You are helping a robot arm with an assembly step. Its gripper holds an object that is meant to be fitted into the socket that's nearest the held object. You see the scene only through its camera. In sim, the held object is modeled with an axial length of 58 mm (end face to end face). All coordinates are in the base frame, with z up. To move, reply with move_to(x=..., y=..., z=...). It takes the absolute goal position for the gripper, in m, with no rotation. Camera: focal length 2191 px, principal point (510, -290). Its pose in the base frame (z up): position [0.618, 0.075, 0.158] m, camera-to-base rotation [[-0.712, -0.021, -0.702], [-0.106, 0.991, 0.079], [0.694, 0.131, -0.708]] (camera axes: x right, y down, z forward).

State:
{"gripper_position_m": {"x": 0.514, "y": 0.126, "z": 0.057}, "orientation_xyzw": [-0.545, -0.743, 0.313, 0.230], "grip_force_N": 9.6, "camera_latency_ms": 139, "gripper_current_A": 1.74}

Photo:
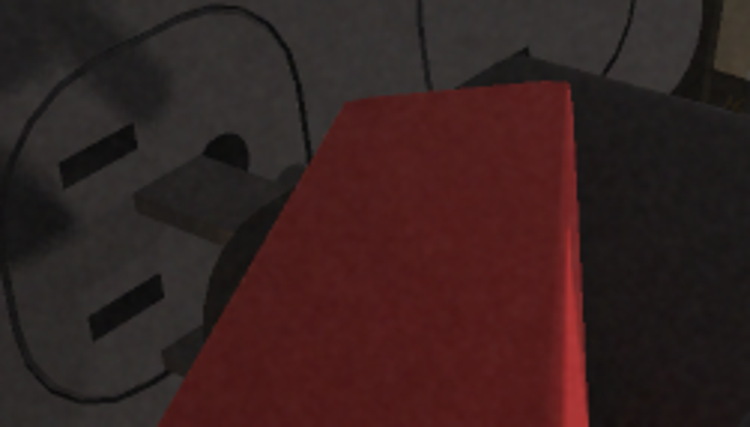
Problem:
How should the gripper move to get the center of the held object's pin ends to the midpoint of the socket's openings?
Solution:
move_to(x=0.515, y=0.126, z=0.050)
